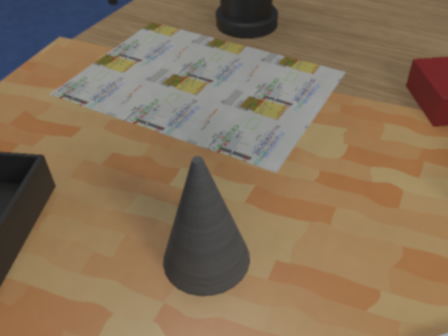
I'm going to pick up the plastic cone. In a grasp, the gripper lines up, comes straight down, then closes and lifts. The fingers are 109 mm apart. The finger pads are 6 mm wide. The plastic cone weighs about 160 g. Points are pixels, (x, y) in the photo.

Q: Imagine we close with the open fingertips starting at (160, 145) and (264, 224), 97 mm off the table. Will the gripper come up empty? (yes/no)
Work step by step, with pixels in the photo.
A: Way in: clear.
The fingers overlap it by 14 mm from their tips.
Width at the pads: 17 mm
Once gripped, the pads press on it about 15° from head-on.
Weight: about 160 g
Center of mass: (204, 235), 0 mm horizontally from the middle of where it's gripped
The pads can hold that.
Answer: no
